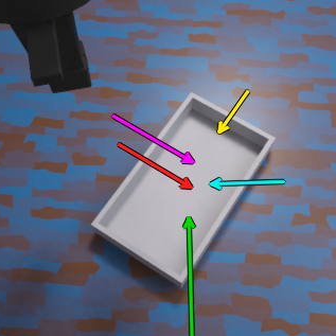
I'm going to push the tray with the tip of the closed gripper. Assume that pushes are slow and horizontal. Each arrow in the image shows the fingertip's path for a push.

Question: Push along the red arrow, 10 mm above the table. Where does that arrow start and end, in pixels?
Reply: From [119, 144] to [190, 187]

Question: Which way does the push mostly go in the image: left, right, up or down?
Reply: right

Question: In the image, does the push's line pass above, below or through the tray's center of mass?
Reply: Through it

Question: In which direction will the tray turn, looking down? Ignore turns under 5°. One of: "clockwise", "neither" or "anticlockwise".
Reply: neither
